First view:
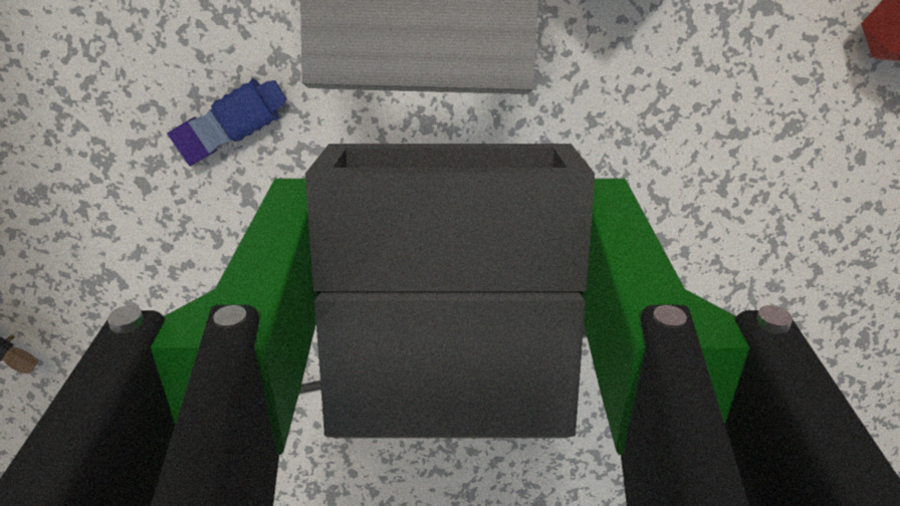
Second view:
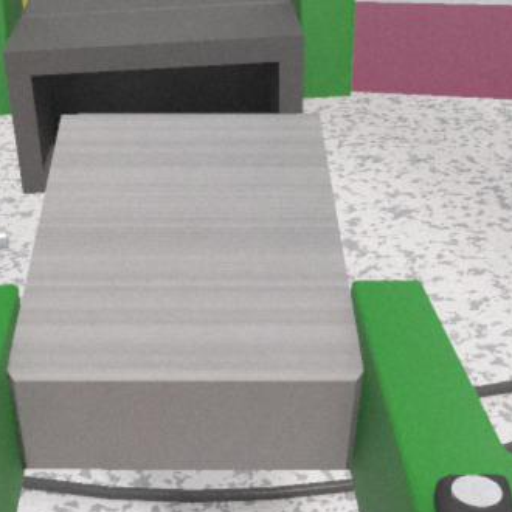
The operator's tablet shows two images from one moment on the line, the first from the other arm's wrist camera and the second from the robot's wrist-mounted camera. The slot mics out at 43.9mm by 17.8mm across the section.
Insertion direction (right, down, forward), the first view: [0.00, 0.94, 0.35]
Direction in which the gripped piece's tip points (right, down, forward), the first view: [-0.03, 0.98, 0.22]
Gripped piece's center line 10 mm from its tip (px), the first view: (421, 38)
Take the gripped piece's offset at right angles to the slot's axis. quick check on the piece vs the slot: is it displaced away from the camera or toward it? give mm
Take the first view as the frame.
away from the camera, 3 mm
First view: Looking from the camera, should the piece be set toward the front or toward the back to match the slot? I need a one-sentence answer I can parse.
It should be set toward the front.
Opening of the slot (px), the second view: (157, 117)
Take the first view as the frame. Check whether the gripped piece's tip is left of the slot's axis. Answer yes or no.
Yes
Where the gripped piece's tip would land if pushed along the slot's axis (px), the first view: (421, 153)
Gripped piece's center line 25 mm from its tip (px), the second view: (189, 236)
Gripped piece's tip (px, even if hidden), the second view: (190, 156)
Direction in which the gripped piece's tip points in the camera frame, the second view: [0.02, -0.66, 0.76]
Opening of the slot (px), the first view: (450, 157)
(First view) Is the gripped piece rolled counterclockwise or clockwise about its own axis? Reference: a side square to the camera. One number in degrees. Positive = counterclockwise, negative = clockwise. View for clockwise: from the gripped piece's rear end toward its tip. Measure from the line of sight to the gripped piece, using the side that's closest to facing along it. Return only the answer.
-5
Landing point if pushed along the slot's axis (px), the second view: (190, 132)
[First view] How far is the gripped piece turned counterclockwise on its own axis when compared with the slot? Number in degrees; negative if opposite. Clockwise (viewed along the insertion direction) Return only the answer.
-3
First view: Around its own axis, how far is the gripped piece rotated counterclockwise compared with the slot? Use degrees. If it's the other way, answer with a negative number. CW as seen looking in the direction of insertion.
-3
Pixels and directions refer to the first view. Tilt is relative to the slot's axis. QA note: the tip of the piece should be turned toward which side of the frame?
Right
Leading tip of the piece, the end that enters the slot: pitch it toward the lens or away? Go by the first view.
Away
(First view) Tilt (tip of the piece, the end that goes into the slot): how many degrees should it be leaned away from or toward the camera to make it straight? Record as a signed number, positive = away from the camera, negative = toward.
8°
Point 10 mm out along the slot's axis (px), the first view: (450, 106)
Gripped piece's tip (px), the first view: (420, 91)
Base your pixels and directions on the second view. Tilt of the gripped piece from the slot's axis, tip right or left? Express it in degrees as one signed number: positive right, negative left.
1
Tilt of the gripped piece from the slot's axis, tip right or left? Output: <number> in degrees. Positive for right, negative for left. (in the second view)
1
